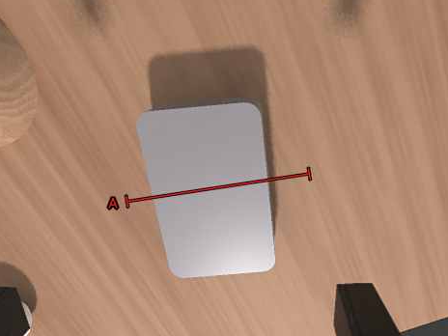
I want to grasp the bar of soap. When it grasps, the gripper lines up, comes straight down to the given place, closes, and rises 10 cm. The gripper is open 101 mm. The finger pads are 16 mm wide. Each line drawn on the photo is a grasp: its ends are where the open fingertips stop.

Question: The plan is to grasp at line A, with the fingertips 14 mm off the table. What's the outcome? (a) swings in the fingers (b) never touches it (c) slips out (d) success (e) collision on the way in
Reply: d
